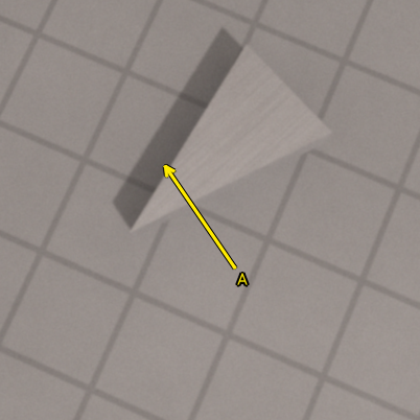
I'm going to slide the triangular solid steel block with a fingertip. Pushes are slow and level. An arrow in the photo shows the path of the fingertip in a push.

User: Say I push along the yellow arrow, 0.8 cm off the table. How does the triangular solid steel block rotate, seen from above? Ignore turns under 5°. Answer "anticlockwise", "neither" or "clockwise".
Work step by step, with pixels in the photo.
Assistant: The push goes from (234, 267) to (165, 166).
In the photo, it goes mostly up.
The center of mass is at (236, 140).
The push's line passes left of the center of mass.
Pushing up, left of the center of mass, turns it clockwise.
Answer: clockwise
